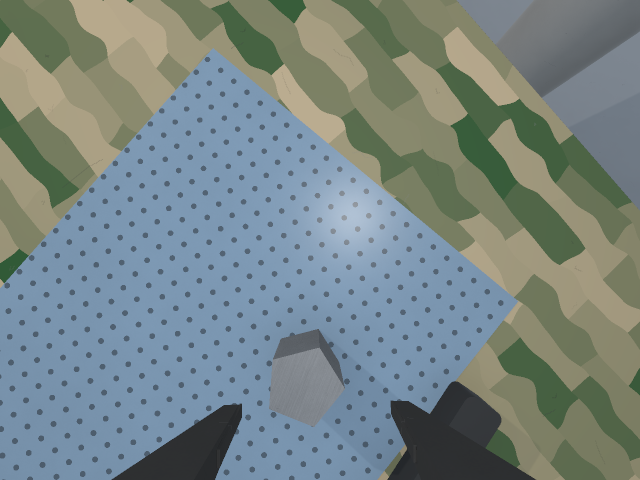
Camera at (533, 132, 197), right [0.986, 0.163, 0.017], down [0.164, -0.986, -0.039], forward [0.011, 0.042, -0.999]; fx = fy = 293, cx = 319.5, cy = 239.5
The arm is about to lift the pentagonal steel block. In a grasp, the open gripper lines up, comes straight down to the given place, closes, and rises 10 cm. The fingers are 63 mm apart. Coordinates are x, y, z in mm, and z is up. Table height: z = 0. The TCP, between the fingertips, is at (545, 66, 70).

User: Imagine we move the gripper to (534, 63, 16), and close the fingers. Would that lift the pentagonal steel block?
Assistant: Yes

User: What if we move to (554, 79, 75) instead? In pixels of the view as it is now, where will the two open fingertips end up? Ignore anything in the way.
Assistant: (267, 388) and (421, 385)

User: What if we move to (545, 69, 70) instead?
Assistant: (243, 403) and (391, 399)
